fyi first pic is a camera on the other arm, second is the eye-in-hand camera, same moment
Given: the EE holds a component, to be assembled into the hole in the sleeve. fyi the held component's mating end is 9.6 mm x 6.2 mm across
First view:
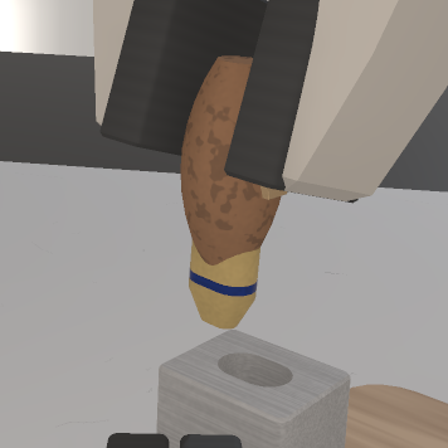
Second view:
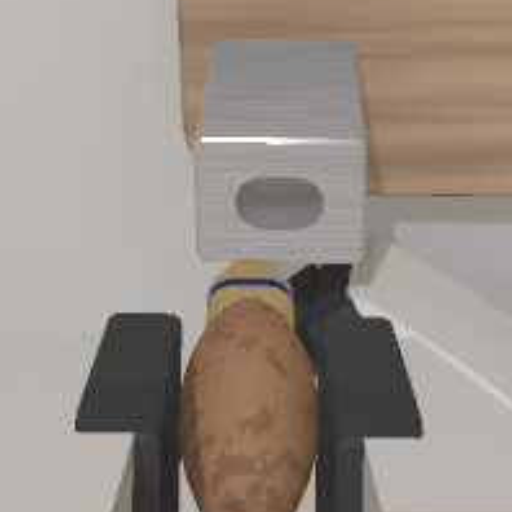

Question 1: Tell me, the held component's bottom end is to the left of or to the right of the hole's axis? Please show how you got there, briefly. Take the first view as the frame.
Leading end at (219, 320), hole at (254, 369)
Gap along the axis ≈ 7.5 mm
Pushed straight in, it lands at (216, 372)
Its miss has a component of 38.1 px left
Scale that way ≈ 7.42 px/mm
Offset = 38.1 / 7.42 = 5.1 mm
Final answer: left
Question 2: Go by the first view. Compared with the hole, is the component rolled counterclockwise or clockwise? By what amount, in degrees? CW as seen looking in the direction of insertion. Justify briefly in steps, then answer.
Across its leading end, its midline runs from (203, 313) to (234, 327)
Matched to the hole, that would run from (203, 314) to (235, 327)
So it's rolled about 2° clockwise
Final answer: clockwise, 2°
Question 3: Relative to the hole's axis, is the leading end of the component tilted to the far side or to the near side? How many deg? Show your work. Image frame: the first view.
If it were straight, the component would be seen about 66° from end-on
It's seen about 64° from end-on
Its back end leans 66 - 64 = 2° to the near side, so its leading end points to the far side
Final answer: far side, 2°
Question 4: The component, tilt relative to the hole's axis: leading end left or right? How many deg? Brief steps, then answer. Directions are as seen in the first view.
Leading end at (219, 320)
30 mm back along its center line: (238, 99)
If it were straight, that would be at (230, 98)
The difference has a component of 8.7 px right
At about 7.99 px/mm, that's 8.7 / 7.99 = 1.1 mm
Its back end leans asin(1.1 / 30) = 2° that way, so its leading end points left
Final answer: left, 2°
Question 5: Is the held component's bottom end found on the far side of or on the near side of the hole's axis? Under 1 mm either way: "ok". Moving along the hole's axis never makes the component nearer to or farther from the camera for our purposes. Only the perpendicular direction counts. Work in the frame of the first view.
near side
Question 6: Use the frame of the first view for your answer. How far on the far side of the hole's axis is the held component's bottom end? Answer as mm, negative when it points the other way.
-1.8
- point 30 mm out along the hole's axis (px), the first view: (267, 154)
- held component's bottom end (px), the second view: (250, 271)
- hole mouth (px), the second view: (279, 203)
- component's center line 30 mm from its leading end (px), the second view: (247, 477)
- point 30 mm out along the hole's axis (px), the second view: (270, 377)
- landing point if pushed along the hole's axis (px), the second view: (254, 234)
